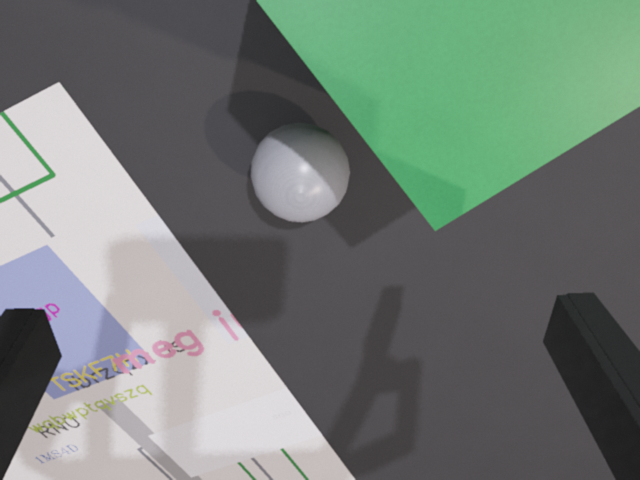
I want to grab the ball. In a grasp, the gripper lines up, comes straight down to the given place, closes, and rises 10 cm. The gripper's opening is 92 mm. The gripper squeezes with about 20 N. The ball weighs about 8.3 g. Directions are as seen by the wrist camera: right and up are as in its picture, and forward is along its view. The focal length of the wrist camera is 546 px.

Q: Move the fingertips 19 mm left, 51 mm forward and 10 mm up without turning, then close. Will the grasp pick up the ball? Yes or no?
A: No
